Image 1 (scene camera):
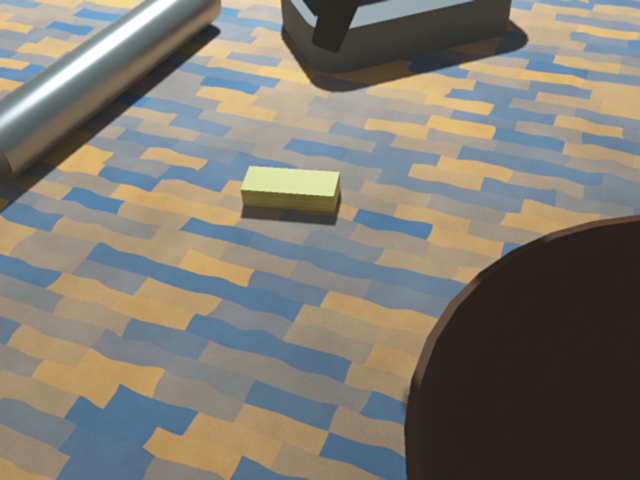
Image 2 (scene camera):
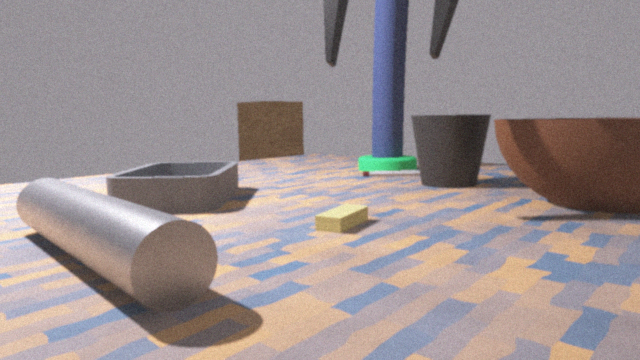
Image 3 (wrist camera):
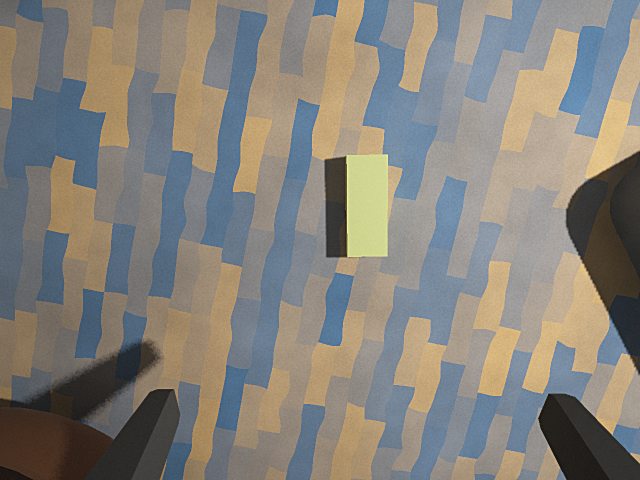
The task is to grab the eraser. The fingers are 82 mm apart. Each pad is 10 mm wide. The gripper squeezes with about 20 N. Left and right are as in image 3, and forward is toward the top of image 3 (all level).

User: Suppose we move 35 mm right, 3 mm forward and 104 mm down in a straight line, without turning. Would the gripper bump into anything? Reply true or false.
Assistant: false
